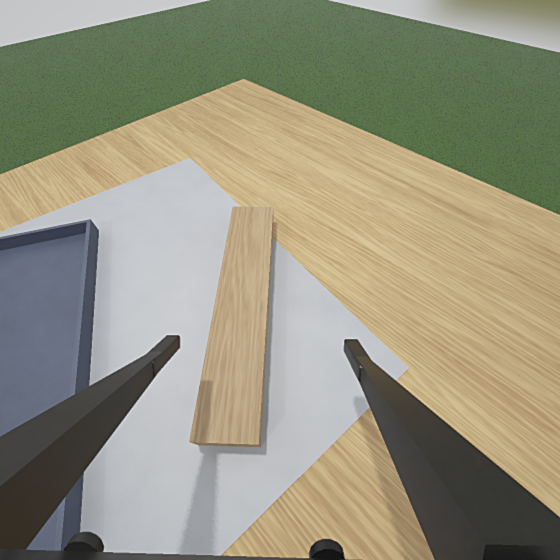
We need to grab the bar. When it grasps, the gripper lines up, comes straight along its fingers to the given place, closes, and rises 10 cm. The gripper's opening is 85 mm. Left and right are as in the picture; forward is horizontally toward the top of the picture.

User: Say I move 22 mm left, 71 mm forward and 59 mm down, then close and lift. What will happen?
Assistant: It's held firmly, and lifts cleanly.

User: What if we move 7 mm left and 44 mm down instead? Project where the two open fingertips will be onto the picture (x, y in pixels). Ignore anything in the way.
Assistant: (189, 367) and (319, 370)

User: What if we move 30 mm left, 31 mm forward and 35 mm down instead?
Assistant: (161, 318) and (284, 321)

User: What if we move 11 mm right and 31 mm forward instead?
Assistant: (209, 291) and (354, 295)

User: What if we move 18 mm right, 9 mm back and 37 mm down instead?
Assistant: (224, 378) and (363, 382)

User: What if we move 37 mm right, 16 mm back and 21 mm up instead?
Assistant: (245, 357) and (446, 362)

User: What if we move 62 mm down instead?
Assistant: (206, 375) and (326, 378)

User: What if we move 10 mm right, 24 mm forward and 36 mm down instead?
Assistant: (217, 328) and (343, 331)

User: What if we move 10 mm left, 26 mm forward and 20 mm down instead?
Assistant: (182, 314) and (316, 317)
